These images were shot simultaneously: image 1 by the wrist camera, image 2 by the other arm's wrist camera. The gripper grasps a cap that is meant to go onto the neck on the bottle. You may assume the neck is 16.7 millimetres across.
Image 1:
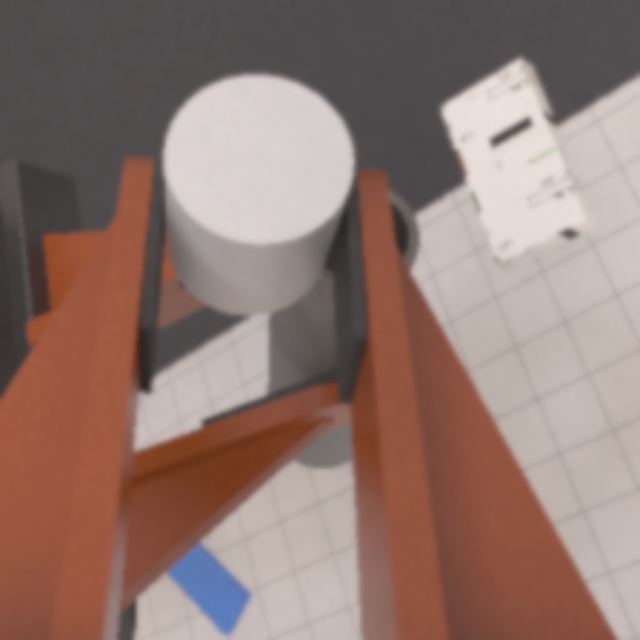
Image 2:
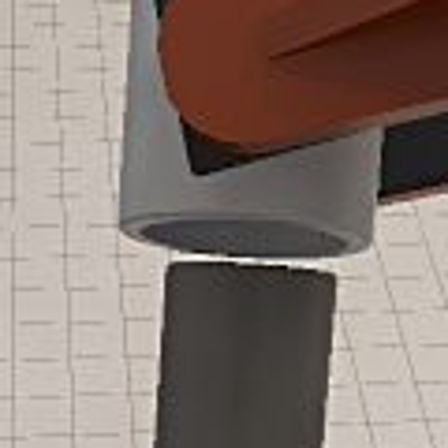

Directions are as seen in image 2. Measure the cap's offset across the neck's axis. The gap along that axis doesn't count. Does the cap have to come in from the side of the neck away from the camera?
No
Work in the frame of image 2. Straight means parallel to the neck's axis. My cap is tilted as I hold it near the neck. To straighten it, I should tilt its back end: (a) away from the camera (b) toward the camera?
b
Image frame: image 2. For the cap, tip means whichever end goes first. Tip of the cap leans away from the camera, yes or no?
No
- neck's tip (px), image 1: (359, 234)
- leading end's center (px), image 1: (247, 239)
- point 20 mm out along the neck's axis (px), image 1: (373, 171)
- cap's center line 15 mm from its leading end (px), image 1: (253, 192)
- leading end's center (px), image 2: (244, 239)
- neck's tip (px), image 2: (251, 269)
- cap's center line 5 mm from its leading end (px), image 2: (248, 180)
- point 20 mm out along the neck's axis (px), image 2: (268, 53)
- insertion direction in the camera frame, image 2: [-0.07, 0.99, 0.16]
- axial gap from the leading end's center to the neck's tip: 1 mm
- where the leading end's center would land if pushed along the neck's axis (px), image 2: (243, 256)
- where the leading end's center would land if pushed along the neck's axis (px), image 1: (247, 243)
